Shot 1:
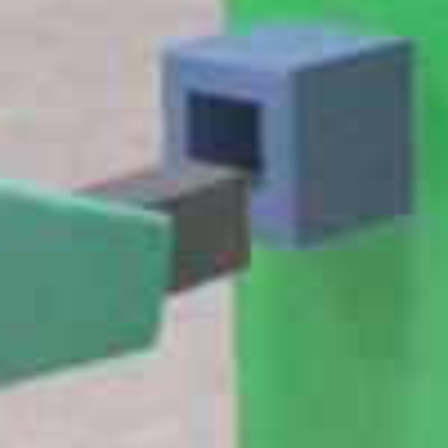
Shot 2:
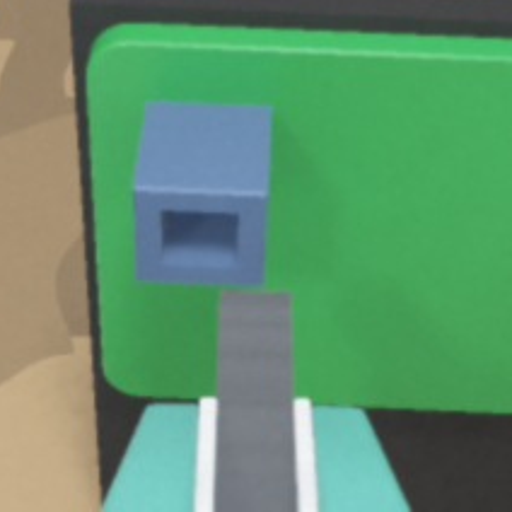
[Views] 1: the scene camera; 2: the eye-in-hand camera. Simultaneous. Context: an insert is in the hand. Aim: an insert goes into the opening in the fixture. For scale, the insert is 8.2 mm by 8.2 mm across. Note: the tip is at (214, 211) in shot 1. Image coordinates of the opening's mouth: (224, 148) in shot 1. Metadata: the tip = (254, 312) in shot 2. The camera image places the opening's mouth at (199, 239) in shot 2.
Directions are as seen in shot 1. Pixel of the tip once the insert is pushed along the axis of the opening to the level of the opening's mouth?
(283, 190)
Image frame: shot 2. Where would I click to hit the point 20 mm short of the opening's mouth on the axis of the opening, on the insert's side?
(185, 376)
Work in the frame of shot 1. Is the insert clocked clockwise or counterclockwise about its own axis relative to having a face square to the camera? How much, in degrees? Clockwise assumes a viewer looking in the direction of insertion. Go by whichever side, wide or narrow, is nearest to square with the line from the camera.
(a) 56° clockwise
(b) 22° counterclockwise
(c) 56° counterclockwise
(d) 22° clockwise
d
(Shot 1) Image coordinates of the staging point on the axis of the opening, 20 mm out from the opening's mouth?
(53, 196)
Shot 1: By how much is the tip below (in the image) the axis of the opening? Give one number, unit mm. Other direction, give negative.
5
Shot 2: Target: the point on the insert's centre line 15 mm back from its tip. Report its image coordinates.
(254, 425)
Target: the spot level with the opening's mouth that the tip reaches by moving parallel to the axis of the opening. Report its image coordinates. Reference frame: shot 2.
(256, 258)
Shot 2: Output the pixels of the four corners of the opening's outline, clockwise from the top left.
(160, 210), (238, 213), (237, 268), (161, 265)
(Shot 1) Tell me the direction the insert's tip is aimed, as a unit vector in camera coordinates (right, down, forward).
[0.59, -0.13, 0.80]
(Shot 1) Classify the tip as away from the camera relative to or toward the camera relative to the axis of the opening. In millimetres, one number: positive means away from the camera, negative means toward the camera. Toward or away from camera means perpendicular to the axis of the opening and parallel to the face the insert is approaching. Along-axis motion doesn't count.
-6
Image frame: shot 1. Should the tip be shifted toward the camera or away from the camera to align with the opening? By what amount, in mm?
6 mm away
